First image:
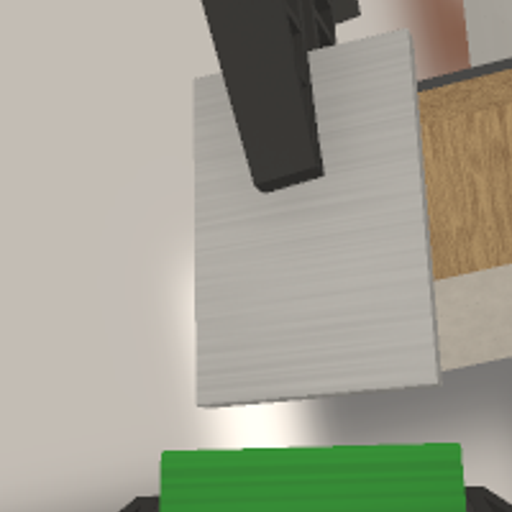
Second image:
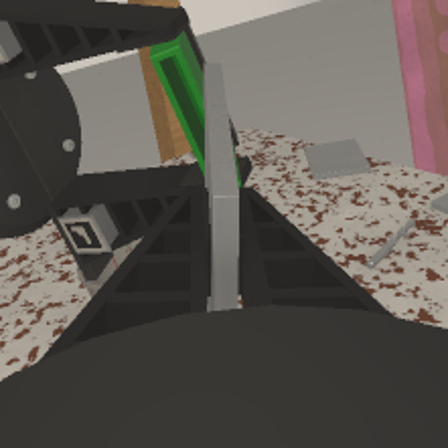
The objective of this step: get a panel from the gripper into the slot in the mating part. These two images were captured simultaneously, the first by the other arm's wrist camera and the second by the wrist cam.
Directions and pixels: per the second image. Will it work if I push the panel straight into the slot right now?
No. Roll the panel 22 degrees anticlockwise, as seen from its back end. Shift the panel 4 mm to the left. Then slide it straight in.
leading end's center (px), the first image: [314, 397]
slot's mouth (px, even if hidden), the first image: [310, 448]
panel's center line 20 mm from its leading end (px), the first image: [309, 288]
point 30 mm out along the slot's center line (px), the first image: [305, 279]
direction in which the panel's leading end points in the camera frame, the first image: [0.04, 0.97, -0.25]
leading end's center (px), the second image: [212, 138]
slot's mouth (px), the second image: [197, 125]
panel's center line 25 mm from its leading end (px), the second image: [216, 185]
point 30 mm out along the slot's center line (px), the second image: [201, 177]
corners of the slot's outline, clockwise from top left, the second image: [158, 61], [175, 54], [233, 185], [217, 191]
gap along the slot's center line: 9 mm
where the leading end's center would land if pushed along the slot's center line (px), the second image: [210, 124]
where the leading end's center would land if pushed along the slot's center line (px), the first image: [316, 450]

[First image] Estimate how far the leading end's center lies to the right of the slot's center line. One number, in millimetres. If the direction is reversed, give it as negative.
1
